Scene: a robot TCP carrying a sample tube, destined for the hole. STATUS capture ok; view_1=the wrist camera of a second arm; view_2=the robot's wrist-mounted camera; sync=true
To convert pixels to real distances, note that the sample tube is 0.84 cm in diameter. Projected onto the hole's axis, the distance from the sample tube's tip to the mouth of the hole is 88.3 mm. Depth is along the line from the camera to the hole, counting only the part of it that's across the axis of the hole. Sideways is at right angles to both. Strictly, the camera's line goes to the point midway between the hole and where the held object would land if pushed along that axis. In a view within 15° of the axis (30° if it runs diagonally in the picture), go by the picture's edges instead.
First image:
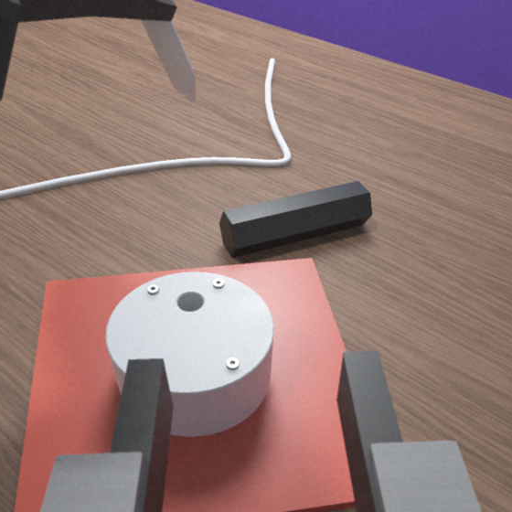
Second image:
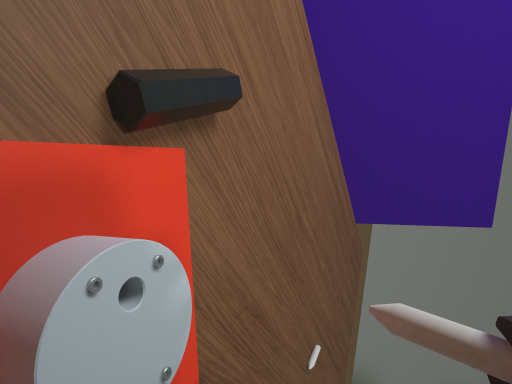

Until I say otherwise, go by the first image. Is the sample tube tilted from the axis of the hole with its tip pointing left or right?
right
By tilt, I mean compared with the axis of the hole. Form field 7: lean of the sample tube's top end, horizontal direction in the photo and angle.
Left, 21°
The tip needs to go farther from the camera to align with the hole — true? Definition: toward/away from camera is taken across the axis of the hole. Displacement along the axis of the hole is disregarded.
no
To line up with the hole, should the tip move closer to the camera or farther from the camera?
closer
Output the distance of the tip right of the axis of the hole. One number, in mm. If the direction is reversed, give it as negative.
+7.5
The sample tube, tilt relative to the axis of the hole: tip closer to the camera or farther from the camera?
farther
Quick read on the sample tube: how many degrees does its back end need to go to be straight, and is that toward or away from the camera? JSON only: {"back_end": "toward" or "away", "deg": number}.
{"back_end": "away", "deg": 5}
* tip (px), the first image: (193, 101)
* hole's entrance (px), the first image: (190, 301)
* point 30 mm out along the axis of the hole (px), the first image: (185, 249)
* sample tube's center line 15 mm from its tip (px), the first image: (173, 58)
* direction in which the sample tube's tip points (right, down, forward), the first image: [0.31, 0.52, 0.80]
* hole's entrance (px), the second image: (132, 294)
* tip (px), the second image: (371, 308)
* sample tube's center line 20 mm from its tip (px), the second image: (446, 337)
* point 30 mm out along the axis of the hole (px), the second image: (193, 305)
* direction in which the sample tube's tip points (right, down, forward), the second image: [-0.66, -0.09, 0.74]
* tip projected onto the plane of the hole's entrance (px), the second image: (146, 276)
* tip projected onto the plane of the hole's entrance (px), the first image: (205, 292)
